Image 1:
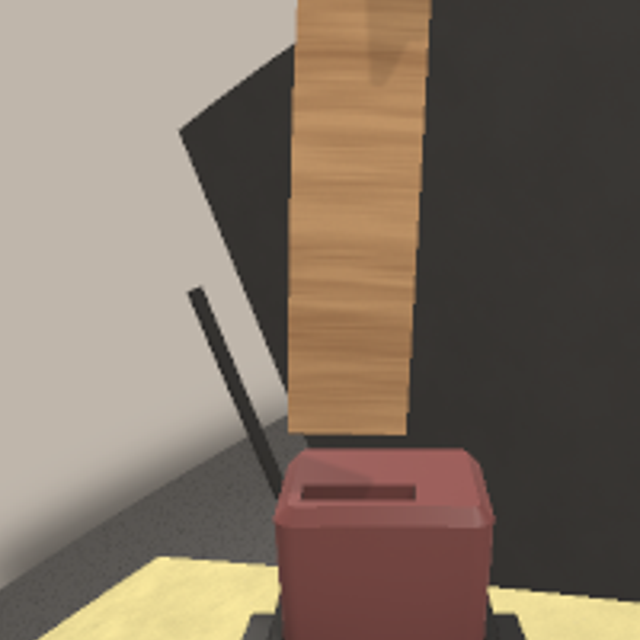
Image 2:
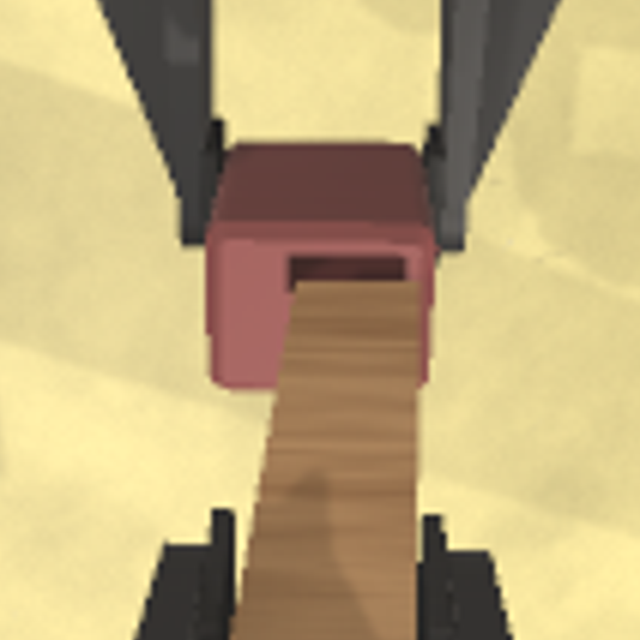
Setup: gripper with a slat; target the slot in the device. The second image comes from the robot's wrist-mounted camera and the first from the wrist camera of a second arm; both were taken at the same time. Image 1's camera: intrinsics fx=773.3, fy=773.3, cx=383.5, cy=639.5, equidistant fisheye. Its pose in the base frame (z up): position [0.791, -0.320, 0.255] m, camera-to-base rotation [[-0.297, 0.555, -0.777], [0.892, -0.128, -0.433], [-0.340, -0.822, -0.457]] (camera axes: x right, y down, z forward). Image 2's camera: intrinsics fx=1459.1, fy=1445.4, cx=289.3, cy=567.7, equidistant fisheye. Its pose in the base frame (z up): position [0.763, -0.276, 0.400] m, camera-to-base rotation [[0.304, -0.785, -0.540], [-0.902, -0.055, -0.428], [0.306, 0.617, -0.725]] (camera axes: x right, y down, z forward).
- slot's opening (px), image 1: [358, 492]
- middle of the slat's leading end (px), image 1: [347, 428]
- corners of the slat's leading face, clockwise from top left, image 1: [290, 422], [403, 425], [405, 436], [288, 433]
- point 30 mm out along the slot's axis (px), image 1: [355, 306]
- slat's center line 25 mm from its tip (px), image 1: [352, 265]
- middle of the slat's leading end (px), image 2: [358, 297]
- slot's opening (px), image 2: [347, 273]
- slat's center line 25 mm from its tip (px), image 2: [350, 380]
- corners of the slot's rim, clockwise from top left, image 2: [286, 252], [409, 255], [407, 294], [285, 291]
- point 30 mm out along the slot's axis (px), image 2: [347, 359]
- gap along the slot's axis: 11.1 mm
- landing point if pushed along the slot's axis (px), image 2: [357, 268]
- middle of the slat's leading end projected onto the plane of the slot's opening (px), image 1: [348, 494]
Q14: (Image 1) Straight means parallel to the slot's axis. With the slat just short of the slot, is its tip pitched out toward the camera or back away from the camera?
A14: Out toward the camera
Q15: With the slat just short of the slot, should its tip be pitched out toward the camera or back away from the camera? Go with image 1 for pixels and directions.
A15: Back away from the camera
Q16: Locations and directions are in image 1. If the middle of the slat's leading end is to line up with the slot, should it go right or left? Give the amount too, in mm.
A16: right, 1.6 mm
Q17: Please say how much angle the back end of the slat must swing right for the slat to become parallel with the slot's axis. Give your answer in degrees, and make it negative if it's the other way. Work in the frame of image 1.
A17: -2.6
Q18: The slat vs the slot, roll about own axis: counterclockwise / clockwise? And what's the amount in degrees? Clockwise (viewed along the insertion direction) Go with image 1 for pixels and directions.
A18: counterclockwise, 2.5 deg
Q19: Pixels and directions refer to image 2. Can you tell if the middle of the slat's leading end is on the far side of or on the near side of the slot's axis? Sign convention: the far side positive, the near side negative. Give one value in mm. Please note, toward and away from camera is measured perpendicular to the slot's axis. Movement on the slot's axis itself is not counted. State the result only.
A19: -0.8
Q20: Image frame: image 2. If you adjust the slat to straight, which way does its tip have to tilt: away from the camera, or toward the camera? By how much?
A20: Away from the camera, 2.1 degrees
